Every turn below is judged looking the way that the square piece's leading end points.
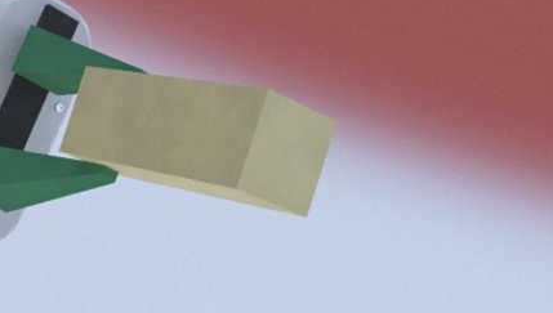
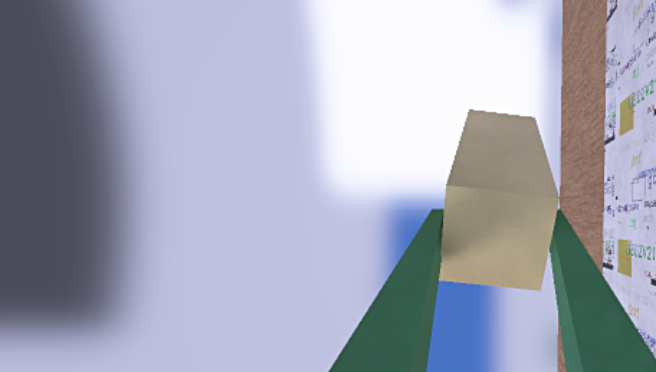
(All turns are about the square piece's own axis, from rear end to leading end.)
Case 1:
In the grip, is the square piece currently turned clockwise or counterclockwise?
clockwise
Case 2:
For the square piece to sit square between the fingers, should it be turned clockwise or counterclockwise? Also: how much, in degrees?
counterclockwise, 7 degrees
